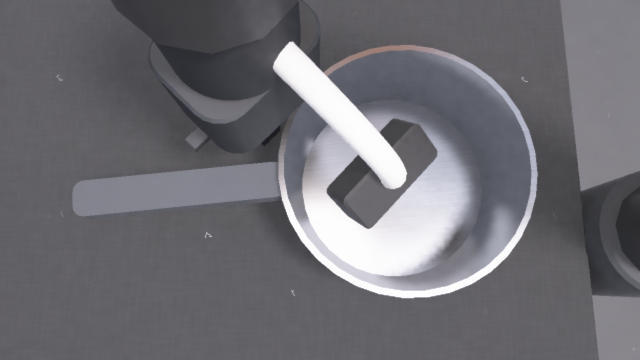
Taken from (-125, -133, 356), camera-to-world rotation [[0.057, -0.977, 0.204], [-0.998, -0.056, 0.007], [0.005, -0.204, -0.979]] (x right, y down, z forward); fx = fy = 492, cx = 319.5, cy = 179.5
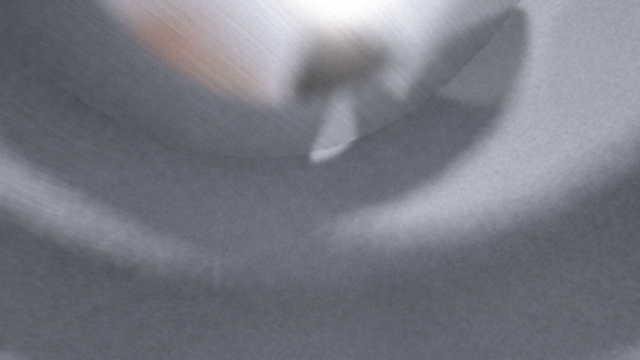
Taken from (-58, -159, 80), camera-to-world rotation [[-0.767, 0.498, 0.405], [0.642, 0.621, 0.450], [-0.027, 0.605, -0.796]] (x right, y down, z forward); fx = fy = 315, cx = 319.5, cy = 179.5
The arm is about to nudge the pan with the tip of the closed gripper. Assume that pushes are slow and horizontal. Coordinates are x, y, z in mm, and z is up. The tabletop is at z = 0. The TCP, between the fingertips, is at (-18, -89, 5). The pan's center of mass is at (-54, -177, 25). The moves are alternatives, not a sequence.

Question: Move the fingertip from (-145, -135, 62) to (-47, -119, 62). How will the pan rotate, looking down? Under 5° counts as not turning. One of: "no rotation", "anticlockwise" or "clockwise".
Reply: clockwise

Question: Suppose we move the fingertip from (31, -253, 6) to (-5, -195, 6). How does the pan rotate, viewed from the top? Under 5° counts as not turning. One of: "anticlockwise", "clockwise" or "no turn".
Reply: anticlockwise

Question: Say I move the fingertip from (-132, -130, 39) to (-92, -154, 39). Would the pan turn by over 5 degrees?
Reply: No.

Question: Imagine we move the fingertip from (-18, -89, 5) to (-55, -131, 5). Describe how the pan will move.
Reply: It slides, and turns counterclockwise by about 5° (seen from above).

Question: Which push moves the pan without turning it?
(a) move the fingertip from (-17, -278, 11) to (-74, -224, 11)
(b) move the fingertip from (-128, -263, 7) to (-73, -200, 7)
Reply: (b)
